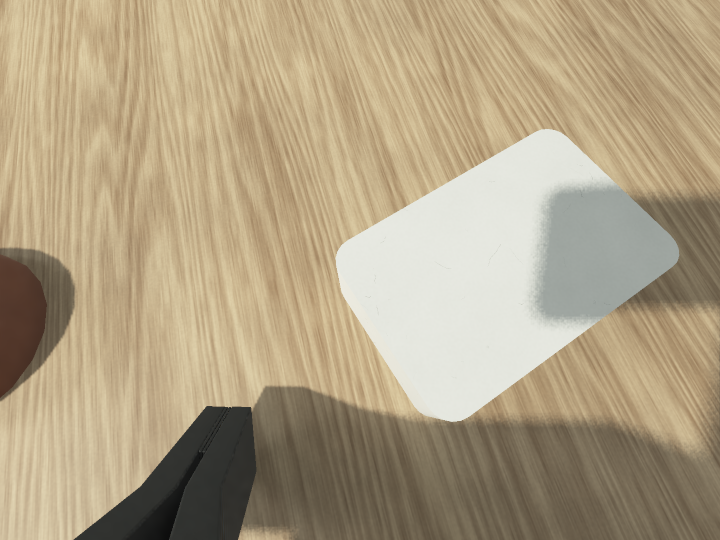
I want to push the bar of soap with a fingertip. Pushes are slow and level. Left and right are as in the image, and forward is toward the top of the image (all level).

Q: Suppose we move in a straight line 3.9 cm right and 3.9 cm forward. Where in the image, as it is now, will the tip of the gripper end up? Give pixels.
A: (379, 294)

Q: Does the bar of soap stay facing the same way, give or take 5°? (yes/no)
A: no
